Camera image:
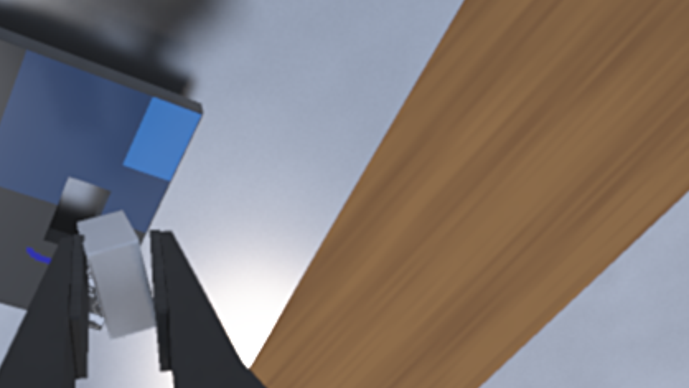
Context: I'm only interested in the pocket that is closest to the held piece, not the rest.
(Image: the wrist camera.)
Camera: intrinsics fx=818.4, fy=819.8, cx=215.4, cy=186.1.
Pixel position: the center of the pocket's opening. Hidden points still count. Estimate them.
(76, 215)
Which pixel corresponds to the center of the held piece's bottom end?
(109, 254)
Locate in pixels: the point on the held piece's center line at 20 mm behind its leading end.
(122, 285)
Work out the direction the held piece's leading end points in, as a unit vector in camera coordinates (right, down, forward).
[-0.23, -0.20, 0.95]
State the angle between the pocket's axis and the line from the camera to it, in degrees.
31°
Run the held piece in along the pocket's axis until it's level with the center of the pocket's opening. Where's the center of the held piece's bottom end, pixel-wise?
(109, 202)
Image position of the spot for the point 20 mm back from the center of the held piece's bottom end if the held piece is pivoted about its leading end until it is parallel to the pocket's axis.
(110, 316)
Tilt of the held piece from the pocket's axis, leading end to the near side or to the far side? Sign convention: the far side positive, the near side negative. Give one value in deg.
+18
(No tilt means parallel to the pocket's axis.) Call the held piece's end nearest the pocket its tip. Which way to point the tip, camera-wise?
Toward the camera.
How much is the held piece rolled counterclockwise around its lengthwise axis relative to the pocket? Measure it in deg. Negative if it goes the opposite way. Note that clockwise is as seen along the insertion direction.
+34
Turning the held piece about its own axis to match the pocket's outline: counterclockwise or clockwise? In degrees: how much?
clockwise, 34°
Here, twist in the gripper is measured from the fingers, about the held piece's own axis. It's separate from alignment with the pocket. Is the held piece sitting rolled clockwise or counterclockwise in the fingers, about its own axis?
counterclockwise
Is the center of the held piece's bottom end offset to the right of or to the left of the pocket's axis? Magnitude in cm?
right, 0.72 cm
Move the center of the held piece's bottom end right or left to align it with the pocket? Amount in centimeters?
left, 0.72 cm
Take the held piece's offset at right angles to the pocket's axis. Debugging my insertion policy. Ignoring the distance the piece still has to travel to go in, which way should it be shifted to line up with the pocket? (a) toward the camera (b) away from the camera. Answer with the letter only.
b
